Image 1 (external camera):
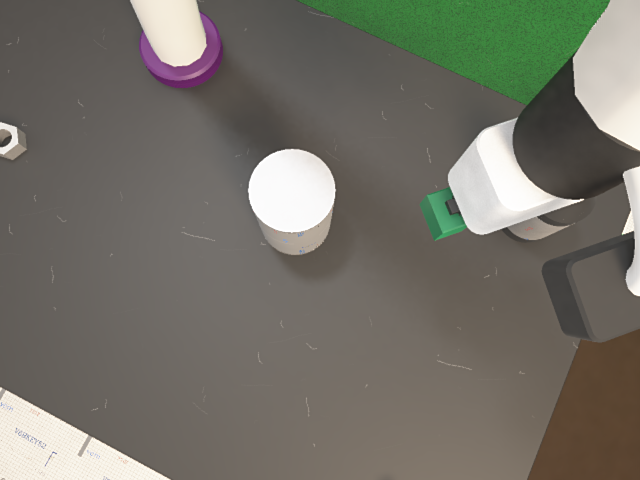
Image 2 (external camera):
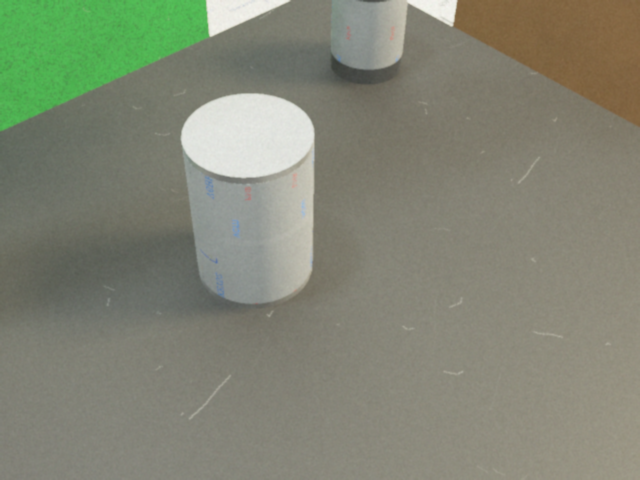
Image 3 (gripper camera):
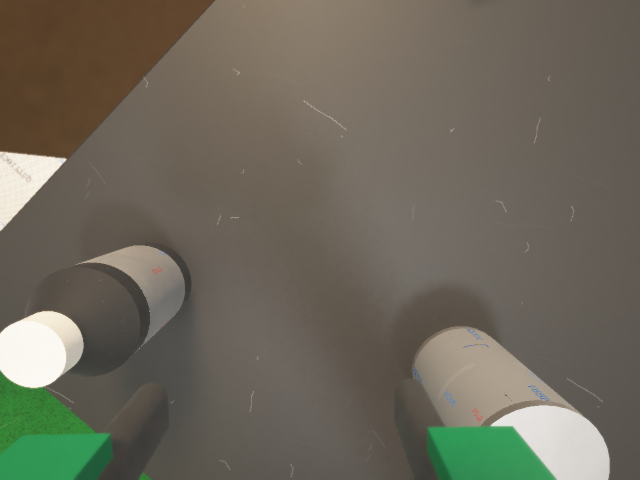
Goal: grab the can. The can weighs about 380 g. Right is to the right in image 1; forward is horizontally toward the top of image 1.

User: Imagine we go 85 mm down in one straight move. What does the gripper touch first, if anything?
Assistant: Nothing
